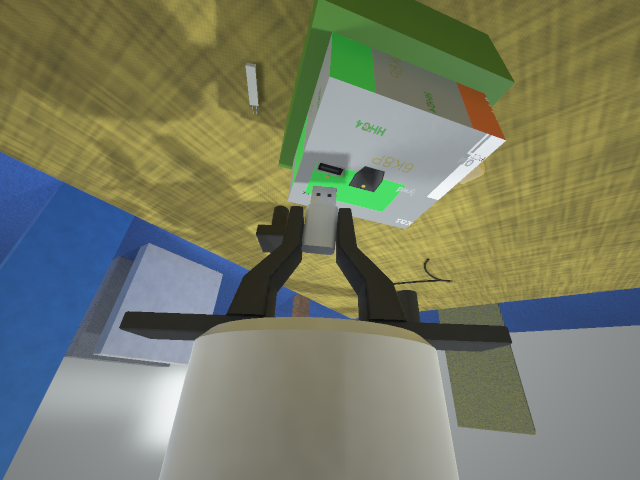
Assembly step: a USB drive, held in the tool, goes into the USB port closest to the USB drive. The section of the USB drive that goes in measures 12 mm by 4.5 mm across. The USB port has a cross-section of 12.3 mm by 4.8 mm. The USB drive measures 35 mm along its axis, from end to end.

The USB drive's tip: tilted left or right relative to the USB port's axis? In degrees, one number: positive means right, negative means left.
2
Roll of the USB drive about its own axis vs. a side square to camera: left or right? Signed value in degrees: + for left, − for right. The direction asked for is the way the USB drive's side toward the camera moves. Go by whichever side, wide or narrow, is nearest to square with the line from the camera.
2
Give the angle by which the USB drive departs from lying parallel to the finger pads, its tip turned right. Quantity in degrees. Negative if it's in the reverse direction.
4
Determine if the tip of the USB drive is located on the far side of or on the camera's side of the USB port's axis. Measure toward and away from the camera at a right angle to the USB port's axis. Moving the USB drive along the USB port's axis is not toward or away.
far side
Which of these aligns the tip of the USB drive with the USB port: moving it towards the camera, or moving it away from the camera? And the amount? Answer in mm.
towards, 5.0 mm
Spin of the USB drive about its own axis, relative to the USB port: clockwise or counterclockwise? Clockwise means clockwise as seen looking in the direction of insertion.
counterclockwise
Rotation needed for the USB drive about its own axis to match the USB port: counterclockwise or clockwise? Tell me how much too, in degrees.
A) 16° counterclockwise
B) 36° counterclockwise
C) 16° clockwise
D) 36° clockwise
C
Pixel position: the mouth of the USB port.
(330,169)
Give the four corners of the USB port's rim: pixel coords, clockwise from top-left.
(320,162), (343,169), (340,175), (317,169)
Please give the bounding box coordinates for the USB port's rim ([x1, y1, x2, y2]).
[317, 162, 343, 175]
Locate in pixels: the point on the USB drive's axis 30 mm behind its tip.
(318,240)
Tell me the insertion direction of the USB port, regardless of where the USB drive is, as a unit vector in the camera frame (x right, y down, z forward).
[0.05, -0.86, 0.50]
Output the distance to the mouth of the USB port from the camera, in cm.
13.6 cm
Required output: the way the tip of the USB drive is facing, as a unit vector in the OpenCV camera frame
[0.10, -0.85, 0.51]
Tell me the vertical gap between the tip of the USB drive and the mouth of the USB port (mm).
8.8 mm
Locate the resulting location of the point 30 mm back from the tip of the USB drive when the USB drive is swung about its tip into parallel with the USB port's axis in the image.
(321,241)
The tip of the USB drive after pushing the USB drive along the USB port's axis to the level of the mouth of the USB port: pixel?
(325,176)
